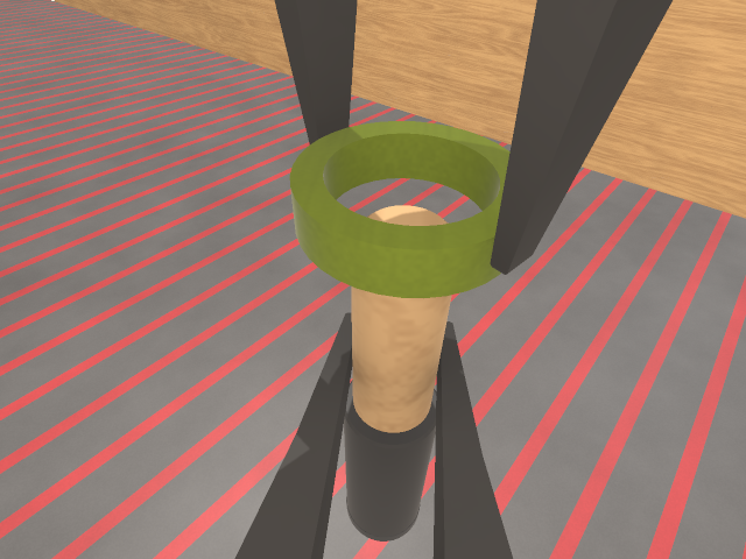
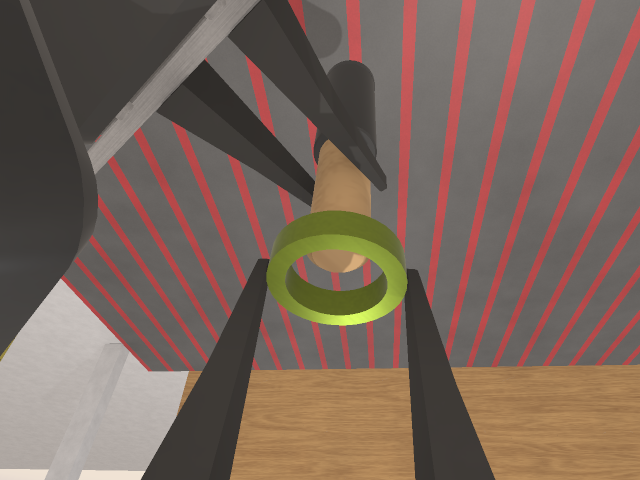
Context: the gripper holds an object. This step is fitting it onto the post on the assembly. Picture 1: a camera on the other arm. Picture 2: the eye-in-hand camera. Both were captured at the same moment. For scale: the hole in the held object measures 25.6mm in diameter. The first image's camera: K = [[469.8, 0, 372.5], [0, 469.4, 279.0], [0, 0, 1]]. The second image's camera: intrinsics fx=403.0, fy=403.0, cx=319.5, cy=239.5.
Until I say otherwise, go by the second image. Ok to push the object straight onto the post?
Yes. It's lined up and straight, so guide it straight on.
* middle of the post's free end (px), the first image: x=406, y=229
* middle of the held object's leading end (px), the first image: x=407, y=220
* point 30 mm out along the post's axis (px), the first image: x=424, y=24
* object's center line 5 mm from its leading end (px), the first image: x=409, y=193
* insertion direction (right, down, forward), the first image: [-0.02, 0.73, 0.68]
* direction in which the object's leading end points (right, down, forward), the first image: [-0.02, 0.73, 0.68]
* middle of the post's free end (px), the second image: x=337, y=255
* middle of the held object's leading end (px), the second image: x=337, y=260
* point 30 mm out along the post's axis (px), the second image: x=331, y=356
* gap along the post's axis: 1.8 mm
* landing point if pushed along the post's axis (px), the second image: x=337, y=255
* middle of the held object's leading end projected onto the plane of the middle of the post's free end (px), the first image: x=406, y=229
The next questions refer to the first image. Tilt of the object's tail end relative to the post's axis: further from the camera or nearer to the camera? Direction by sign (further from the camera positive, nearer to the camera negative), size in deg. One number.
0
